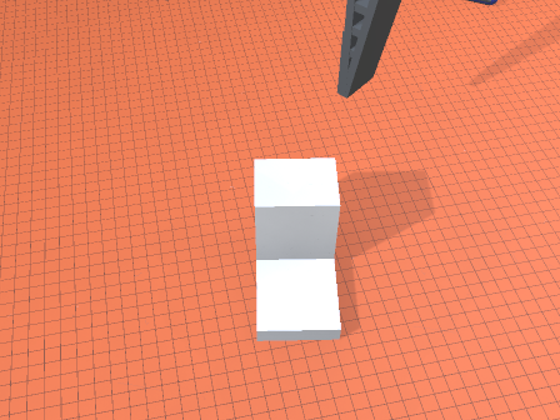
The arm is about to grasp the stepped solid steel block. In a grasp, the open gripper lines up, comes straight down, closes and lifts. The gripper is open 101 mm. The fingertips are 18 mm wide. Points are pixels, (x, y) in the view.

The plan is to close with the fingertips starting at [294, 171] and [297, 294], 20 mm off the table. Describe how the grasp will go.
It's held firmly, and lifts cleanly.
